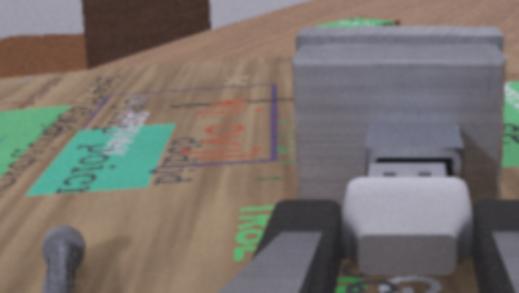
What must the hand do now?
Move the held flash drive 1.2 mm to the right. Then push it straight in.
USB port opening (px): [414, 172]
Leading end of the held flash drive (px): [407, 175]
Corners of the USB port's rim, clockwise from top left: [375, 157], [453, 157], [453, 187], [375, 187]
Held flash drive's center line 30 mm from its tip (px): [407, 254]
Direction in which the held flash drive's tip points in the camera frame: [0.00, -0.38, 0.93]
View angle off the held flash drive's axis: 19°
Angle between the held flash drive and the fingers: 0°
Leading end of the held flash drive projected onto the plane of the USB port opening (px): [407, 171]
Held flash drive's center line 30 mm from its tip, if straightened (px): [407, 254]
